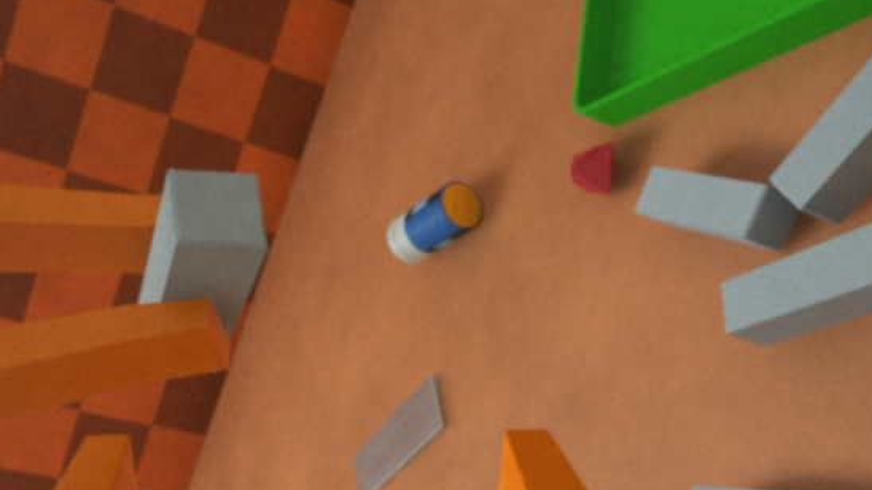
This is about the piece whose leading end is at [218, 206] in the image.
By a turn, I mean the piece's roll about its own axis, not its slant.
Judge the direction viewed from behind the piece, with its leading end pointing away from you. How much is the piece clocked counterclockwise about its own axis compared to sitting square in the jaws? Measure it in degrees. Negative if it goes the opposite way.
-9
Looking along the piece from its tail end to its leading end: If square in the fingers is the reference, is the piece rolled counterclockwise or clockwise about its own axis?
Clockwise
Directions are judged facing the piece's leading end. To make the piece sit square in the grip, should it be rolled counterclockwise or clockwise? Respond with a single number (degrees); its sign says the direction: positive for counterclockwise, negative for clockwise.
-9
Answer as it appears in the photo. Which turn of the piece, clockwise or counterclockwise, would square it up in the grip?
Clockwise
